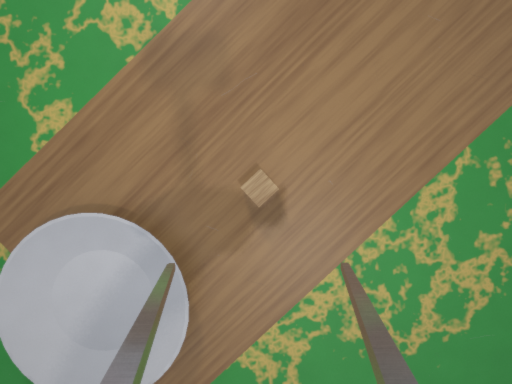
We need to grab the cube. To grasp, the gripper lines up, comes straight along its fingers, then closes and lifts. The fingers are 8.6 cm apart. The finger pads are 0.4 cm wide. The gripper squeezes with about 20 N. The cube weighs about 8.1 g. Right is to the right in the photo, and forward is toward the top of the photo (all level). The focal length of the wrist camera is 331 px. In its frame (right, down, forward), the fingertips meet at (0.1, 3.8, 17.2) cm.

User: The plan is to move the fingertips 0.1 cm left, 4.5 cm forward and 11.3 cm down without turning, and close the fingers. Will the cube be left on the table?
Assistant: Yes.

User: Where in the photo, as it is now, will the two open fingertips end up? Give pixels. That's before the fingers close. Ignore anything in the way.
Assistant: (206, 177) and (306, 176)

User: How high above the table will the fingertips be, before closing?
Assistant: 2.6 cm
